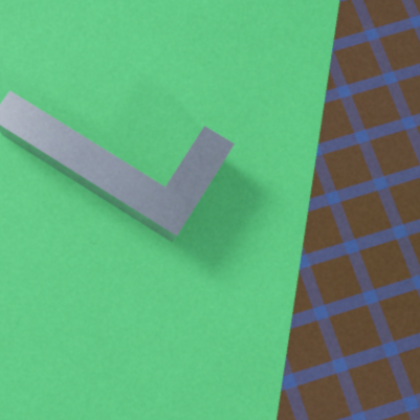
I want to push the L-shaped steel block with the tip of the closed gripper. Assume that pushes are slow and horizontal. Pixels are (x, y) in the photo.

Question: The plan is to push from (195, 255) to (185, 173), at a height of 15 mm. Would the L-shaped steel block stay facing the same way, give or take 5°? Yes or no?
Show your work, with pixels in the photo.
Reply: In the photo, it goes mostly up.
The center of mass is at (119, 169).
The push's line passes right of the center of mass.
Pushing up, right of the center of mass, turns it counterclockwise.
Answer: No
